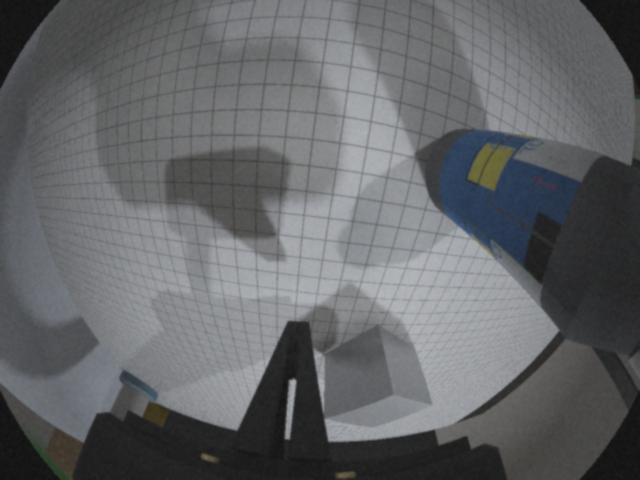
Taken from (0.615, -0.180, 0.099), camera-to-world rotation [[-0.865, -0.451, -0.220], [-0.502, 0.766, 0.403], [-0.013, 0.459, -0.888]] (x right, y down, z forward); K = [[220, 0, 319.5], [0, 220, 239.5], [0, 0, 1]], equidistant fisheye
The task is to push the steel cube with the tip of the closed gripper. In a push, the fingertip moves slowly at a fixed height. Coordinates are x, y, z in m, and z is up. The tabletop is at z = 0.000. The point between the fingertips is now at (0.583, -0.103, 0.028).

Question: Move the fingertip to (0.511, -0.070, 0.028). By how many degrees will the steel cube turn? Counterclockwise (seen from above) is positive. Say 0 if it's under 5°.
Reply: 0

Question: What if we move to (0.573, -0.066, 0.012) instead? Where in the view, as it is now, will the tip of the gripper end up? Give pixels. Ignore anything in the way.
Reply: (289, 341)
